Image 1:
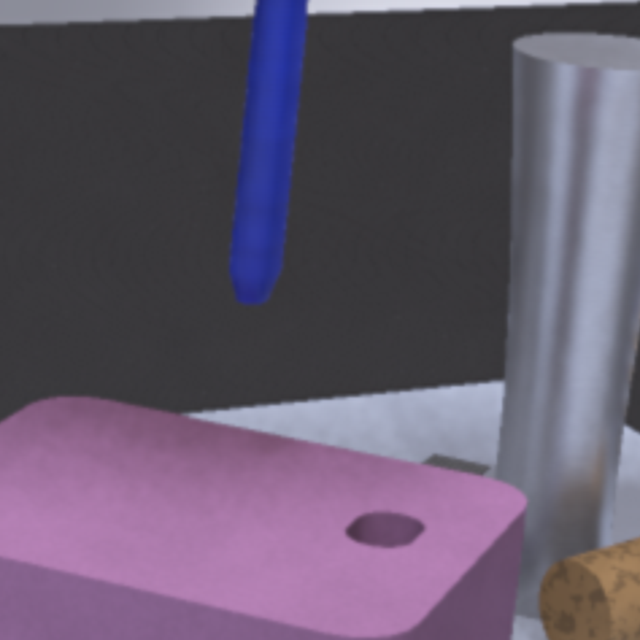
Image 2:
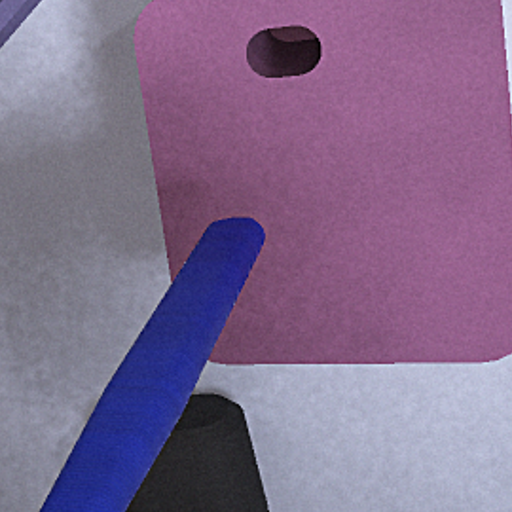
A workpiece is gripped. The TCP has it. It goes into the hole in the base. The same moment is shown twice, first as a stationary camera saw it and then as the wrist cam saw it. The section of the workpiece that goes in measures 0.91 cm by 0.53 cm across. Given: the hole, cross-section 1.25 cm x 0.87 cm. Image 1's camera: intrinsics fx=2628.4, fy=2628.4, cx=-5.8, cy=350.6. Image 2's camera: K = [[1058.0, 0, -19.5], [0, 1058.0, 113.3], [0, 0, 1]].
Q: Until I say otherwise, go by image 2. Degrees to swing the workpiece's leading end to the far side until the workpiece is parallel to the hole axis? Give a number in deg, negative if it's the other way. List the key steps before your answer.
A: If it were straight, the workpiece would be seen about 21° from end-on
It's seen about 23° from end-on
Its rear end leans 23 - 21 = 2° to the far side, so its leading end points to the near side
=> 2
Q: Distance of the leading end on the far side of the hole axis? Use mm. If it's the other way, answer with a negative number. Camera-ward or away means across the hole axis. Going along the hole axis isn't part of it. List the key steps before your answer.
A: Image 2: leading end at (240, 226), hole at (283, 52)
Image 1: leading end at (252, 299), hole at (385, 529)
Let g be the gap along the axis, d the offset away from image 2's camera, and s the offset to the right in image 2
s ≈ 4.1 mm
In image 2 it looks 27.5 mm out along the axis: 0.21 g + 0.98 d - 0.05 s = 27.5
In image 1 it looks 27.3 mm out along the axis: 0.93 g + 0.25 d - 0.26 s = 27.3
Solving: g = 24.3 mm, d = 23.1 mm
=> 23.1
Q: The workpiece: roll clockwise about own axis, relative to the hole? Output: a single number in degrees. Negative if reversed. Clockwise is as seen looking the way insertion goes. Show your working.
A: Across its leading end, its midline runs from (223, 227) to (257, 225)
Matched to the hole, that would run from (223, 227) to (257, 226)
So it's rolled about 1° counterclockwise
=> -1
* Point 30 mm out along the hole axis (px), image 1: (407, 298)
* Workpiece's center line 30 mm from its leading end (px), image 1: (275, 65)
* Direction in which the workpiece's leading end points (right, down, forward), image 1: [-0.07, 0.97, 0.25]
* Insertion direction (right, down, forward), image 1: [-0.04, 0.95, 0.31]
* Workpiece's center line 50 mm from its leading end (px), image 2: (157, 375)
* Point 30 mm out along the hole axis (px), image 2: (265, 91)
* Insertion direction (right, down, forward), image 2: [0.35, -0.24, 0.91]
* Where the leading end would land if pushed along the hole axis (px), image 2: (257, 180)
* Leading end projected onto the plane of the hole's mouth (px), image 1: (238, 476)
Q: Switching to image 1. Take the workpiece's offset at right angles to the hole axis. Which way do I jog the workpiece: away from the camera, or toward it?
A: toward
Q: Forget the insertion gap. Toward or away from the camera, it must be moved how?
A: Toward the camera
